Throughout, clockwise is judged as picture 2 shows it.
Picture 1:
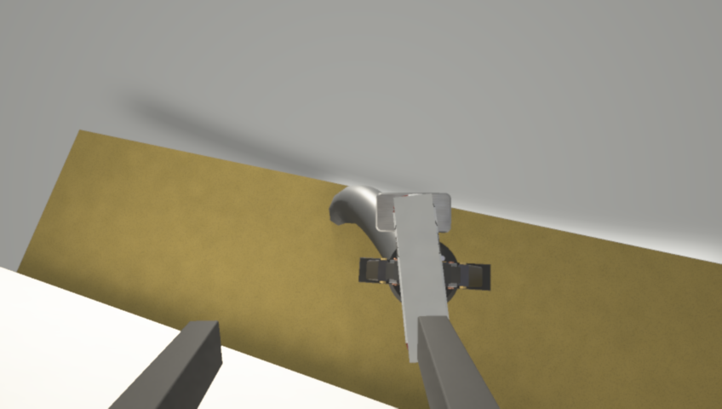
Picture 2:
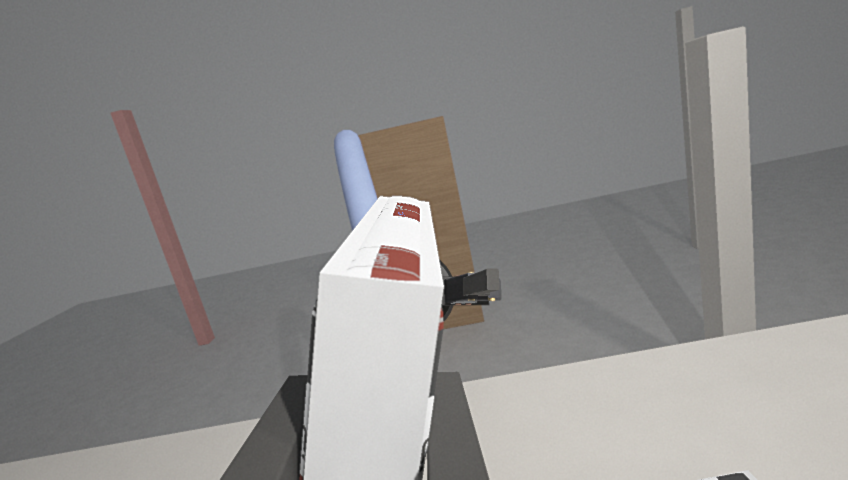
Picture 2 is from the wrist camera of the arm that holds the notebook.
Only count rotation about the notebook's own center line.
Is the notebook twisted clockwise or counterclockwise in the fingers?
Clockwise
